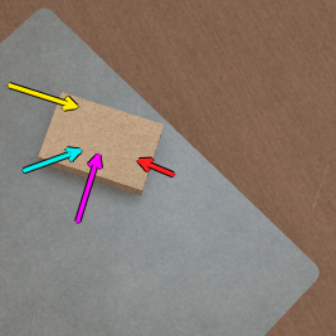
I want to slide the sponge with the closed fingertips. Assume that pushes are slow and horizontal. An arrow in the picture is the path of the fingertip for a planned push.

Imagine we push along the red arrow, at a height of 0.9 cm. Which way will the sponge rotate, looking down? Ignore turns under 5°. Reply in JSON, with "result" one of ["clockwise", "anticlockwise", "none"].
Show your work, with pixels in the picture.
The push goes from (172, 174) to (140, 160).
In the picture, it goes mostly left.
The center of mass is at (101, 144).
The push's line passes through the center of mass.
Pushing left, through the center of mass, slides it with almost no turn.
Answer: {"result": "none"}
